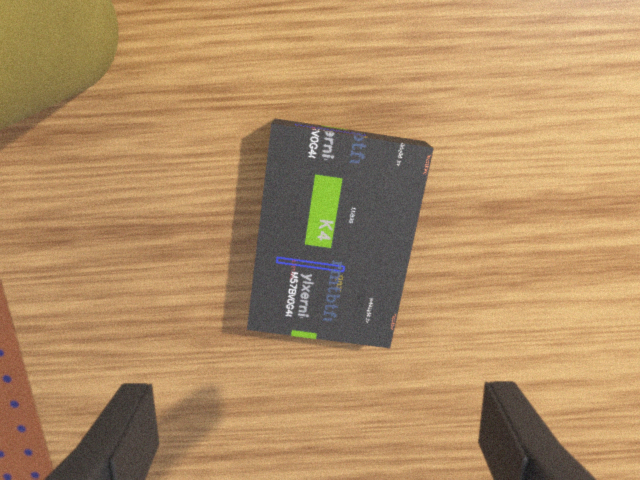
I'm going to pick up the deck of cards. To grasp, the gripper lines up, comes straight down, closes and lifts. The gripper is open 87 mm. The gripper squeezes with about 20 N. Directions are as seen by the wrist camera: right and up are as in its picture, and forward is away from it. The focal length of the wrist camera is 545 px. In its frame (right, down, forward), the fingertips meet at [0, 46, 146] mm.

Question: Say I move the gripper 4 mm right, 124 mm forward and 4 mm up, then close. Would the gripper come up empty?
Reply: No.

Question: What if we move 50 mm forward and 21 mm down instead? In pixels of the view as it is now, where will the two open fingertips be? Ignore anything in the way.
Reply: [198, 427] and [439, 425]

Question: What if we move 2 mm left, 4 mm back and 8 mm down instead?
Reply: [141, 450] and [476, 449]

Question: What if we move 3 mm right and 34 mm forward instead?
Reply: [196, 381] and [459, 380]

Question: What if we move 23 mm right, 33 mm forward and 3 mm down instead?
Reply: [257, 391] and [523, 390]

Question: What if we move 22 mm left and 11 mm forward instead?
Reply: [91, 401] and [392, 400]

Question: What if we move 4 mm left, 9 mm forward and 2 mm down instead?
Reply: [152, 412] and [458, 410]

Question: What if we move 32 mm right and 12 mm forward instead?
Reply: [279, 401] and [579, 399]
